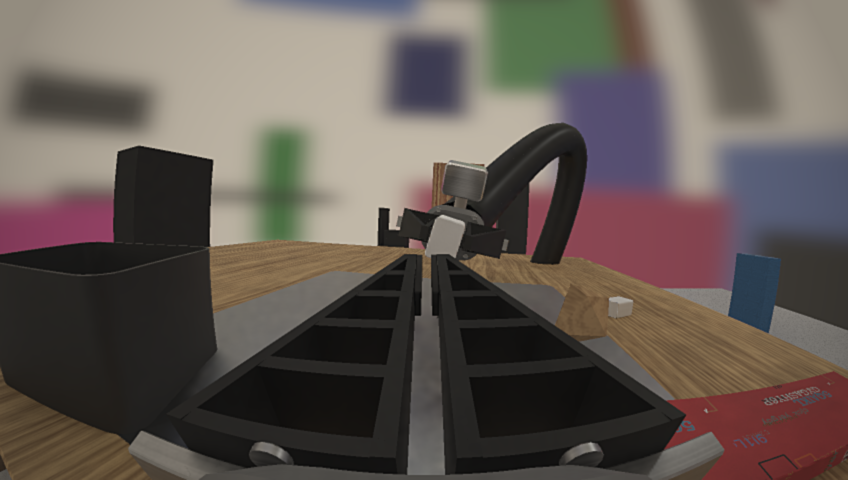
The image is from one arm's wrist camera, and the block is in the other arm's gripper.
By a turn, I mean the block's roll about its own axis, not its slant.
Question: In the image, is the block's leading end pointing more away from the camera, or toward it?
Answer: Toward
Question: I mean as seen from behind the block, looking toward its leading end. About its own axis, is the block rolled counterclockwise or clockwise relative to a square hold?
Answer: Counterclockwise
